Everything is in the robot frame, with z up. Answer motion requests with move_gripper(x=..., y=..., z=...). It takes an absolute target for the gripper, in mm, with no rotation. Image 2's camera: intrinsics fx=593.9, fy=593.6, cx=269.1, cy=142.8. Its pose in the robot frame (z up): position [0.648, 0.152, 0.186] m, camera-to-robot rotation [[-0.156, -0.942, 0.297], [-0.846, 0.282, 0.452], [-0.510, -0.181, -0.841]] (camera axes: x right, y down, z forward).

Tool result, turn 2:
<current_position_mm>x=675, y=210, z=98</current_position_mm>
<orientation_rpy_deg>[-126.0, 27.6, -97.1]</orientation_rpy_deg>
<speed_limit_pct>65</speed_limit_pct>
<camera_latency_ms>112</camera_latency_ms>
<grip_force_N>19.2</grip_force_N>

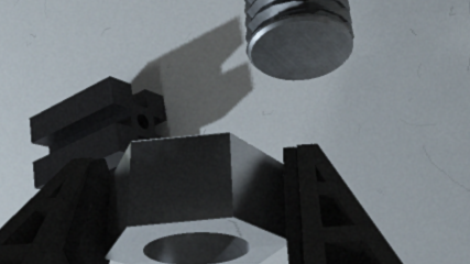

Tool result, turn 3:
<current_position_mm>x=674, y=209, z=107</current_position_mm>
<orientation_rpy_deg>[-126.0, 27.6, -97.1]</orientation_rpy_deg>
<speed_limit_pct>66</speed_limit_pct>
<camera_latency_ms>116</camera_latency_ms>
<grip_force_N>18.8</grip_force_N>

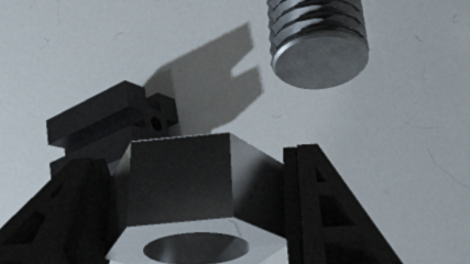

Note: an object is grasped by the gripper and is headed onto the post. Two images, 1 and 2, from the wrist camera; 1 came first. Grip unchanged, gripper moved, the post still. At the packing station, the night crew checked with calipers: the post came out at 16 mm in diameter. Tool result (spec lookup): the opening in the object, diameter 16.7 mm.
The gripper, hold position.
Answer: move_gripper(x=674, y=209, z=107)

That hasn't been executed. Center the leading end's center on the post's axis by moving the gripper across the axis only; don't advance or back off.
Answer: move_gripper(x=674, y=185, z=106)

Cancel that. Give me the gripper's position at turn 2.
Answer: x=675, y=210, z=98
